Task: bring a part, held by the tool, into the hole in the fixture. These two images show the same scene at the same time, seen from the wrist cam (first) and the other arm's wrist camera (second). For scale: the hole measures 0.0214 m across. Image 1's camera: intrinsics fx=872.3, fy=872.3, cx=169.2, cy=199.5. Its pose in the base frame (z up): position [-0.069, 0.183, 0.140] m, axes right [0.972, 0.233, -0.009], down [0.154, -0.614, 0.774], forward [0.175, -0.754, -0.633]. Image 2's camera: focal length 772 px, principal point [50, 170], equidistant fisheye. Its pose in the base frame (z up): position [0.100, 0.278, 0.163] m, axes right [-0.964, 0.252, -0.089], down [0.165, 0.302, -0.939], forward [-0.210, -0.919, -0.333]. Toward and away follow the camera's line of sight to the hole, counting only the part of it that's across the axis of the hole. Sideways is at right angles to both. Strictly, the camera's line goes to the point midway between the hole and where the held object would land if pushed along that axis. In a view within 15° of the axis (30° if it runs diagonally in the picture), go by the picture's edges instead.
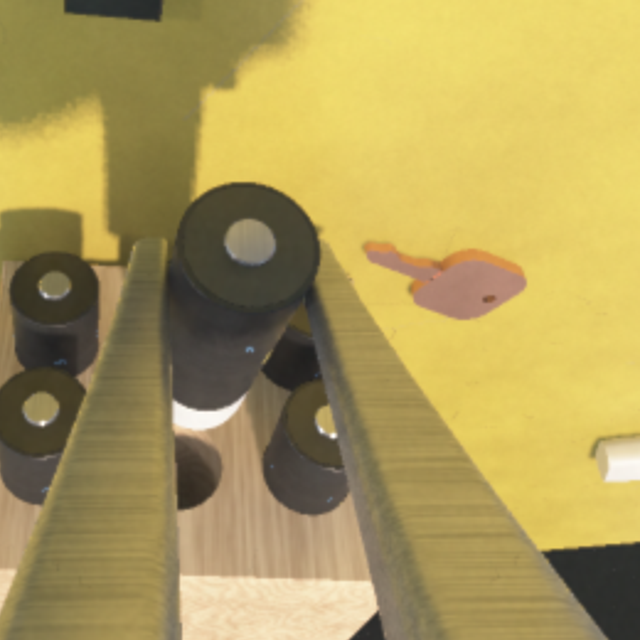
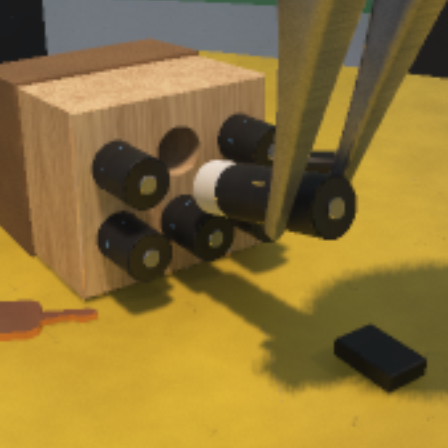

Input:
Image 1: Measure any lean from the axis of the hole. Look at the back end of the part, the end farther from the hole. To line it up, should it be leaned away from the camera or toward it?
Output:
Away
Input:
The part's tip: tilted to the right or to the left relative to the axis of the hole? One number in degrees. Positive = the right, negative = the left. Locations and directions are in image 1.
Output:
-3
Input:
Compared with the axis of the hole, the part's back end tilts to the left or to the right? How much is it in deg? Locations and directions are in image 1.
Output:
3° right
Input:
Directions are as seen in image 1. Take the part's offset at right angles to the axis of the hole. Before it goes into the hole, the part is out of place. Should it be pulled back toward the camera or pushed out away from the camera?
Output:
Pulled back
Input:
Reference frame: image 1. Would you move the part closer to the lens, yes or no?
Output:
Yes
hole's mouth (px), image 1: [177, 464]
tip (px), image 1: [196, 380]
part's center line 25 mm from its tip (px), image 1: [210, 343]
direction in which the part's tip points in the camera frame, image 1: [-0.08, 0.46, 0.88]
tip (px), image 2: [215, 186]
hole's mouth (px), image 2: [179, 150]
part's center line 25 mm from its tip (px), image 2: [252, 193]
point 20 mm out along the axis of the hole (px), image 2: [205, 163]
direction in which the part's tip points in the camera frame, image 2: [-0.37, -0.08, 0.93]
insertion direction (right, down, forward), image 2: [-0.40, -0.27, 0.88]
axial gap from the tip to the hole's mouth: 28.8 mm
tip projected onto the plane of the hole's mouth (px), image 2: [176, 167]
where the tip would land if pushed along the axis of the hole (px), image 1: [183, 437]
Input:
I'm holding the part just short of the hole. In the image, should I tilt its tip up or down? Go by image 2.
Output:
Up
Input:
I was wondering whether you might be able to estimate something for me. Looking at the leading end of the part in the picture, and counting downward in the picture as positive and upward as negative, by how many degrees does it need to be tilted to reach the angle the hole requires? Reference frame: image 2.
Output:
-10°
